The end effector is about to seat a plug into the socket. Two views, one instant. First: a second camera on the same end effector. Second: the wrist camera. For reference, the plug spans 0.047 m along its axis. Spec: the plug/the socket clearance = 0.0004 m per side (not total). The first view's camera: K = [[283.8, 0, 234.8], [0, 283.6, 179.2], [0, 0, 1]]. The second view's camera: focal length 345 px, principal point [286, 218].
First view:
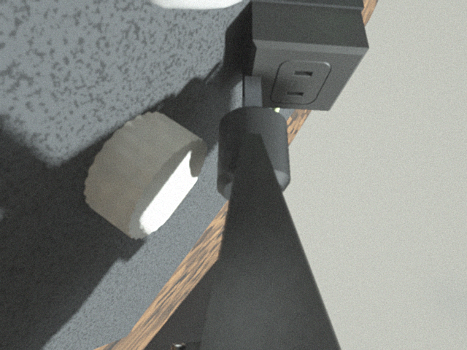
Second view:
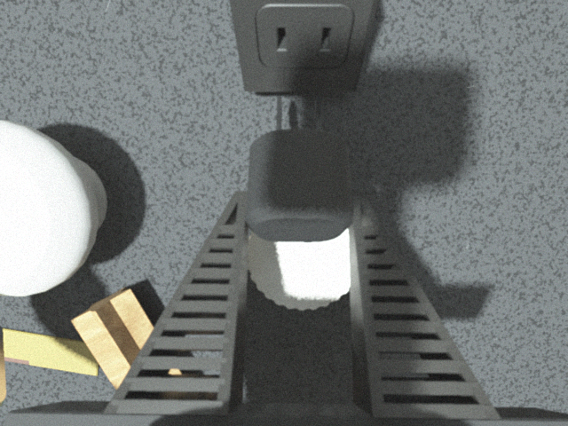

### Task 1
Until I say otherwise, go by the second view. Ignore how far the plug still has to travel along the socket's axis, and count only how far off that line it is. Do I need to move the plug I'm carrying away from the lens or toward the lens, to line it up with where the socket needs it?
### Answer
I need to move it toward the lens.
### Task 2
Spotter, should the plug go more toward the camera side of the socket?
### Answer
Yes
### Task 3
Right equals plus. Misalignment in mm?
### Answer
-1.8 mm
